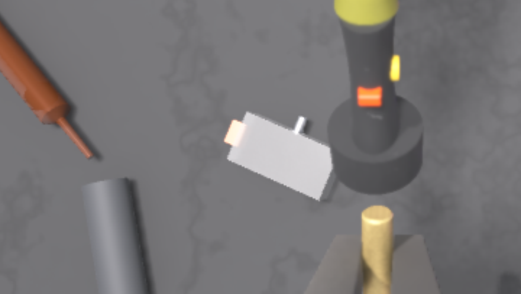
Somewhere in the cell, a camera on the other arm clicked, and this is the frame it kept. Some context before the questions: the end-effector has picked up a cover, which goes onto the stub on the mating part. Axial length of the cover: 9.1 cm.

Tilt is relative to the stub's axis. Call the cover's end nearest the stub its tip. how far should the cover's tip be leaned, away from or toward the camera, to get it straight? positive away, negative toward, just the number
-21.6°
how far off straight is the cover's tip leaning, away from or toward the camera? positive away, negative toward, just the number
+21.6°
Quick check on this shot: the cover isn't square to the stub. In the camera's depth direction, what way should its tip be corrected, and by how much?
Toward the camera, 21.6°
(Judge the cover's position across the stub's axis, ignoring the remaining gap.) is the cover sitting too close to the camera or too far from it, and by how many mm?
too close to the camera, 5.0 mm
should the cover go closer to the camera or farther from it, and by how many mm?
farther from the camera, 5.0 mm
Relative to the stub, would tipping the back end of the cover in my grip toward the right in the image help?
Yes
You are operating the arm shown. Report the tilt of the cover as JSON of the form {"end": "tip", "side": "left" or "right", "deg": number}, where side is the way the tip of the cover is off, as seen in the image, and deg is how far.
{"end": "tip", "side": "right", "deg": 2.1}
